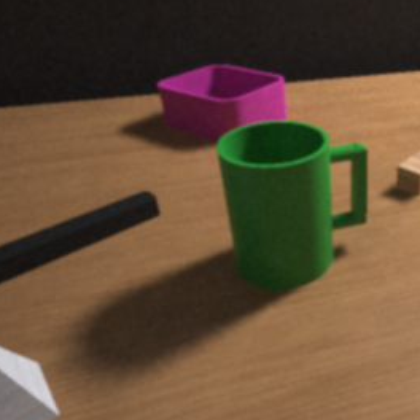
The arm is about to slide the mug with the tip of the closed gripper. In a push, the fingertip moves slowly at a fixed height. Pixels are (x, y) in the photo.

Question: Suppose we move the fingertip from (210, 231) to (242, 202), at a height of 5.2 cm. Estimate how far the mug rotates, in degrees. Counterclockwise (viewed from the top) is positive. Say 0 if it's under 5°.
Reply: -25
